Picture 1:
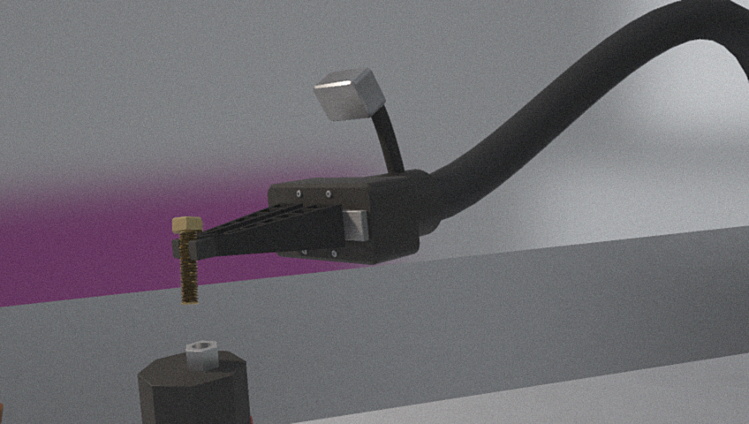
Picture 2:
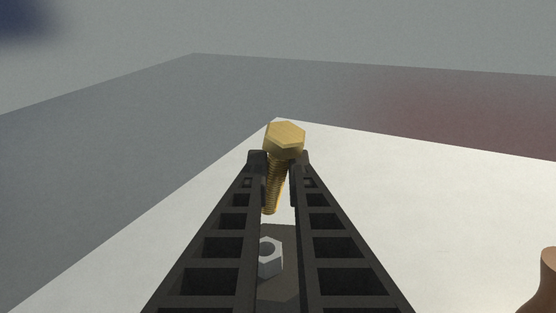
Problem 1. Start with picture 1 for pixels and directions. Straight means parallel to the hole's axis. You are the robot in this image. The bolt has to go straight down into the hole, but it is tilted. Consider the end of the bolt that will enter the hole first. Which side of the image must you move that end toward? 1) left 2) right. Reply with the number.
2
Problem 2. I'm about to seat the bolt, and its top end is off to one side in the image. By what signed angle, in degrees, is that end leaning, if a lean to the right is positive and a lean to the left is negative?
3°
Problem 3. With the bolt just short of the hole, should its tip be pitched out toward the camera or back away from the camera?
Back away from the camera
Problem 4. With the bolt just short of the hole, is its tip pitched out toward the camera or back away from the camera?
Out toward the camera
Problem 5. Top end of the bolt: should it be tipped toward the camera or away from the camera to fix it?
toward
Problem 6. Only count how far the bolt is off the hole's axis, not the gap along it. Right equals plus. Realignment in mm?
5.2 mm
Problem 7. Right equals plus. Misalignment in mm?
-5.2 mm
